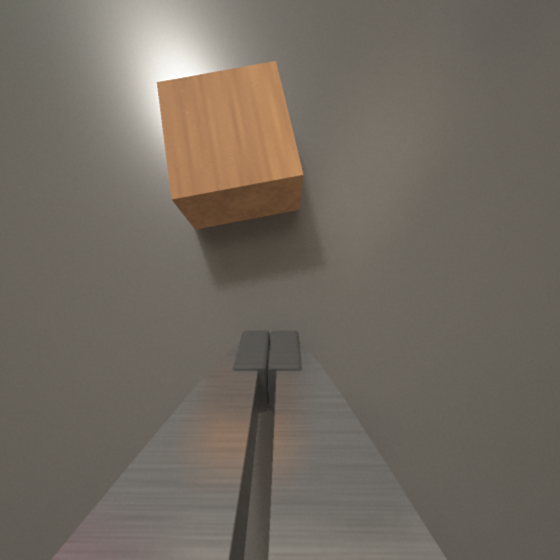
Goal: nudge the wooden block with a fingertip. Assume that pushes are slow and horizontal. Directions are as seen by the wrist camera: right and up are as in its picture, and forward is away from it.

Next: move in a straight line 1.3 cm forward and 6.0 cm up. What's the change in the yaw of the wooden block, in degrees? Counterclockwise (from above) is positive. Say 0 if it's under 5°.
17

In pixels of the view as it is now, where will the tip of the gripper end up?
(272, 167)

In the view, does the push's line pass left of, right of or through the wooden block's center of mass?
Right of it
